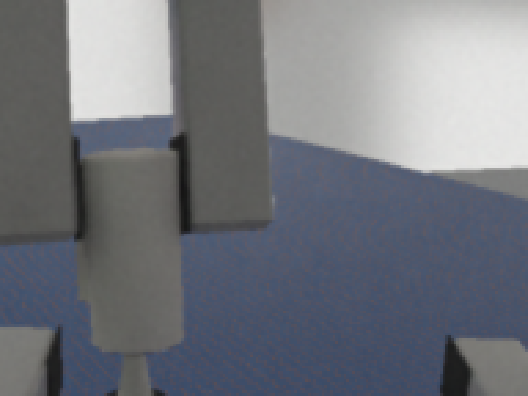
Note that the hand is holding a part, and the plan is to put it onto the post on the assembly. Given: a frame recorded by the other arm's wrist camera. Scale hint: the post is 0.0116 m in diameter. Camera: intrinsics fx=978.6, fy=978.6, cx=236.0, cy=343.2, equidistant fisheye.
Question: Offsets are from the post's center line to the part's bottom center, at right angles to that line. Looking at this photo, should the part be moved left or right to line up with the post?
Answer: It should be moved left.
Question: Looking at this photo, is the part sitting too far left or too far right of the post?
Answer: It's sitting too far right.
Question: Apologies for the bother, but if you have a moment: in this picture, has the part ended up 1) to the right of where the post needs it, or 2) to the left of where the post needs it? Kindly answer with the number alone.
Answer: 1
